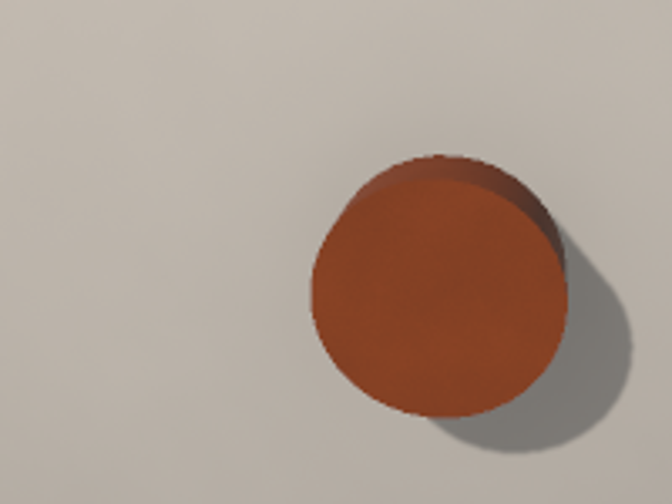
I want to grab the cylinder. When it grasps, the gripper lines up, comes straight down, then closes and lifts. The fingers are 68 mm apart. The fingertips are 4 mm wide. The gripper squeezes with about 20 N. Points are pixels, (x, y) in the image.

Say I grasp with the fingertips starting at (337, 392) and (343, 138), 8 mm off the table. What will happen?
It slips out as the fingers close.
